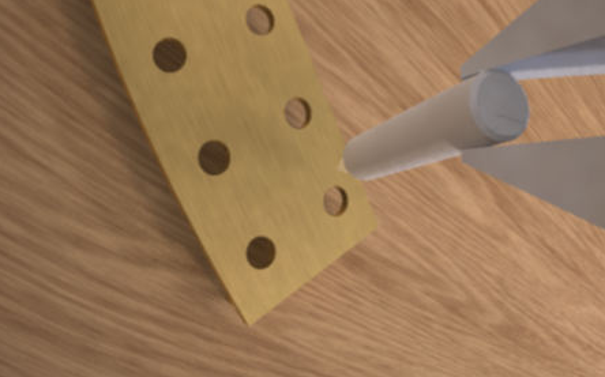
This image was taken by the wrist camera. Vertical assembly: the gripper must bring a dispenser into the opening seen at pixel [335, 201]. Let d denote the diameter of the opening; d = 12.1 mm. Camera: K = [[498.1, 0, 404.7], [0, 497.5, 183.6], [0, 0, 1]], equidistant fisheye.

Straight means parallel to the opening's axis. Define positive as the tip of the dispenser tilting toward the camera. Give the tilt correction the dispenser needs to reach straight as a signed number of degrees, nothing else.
18

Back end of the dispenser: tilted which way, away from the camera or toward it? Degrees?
Toward the camera, 18°

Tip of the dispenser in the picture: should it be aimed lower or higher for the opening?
higher

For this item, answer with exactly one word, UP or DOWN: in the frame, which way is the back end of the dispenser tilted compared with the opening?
UP

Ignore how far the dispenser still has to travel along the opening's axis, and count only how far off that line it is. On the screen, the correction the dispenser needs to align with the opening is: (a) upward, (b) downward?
(b) downward

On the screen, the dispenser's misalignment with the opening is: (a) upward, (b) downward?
(a) upward

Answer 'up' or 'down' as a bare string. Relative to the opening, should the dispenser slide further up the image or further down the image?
down

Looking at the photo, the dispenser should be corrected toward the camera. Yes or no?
No
